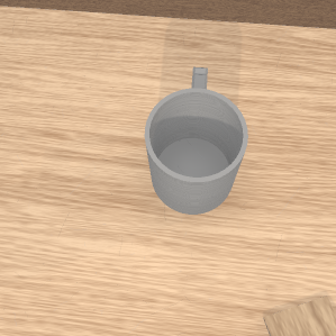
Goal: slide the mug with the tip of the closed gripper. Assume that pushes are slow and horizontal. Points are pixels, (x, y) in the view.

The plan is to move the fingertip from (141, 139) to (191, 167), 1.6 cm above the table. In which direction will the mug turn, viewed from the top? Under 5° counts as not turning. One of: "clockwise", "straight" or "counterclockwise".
counterclockwise
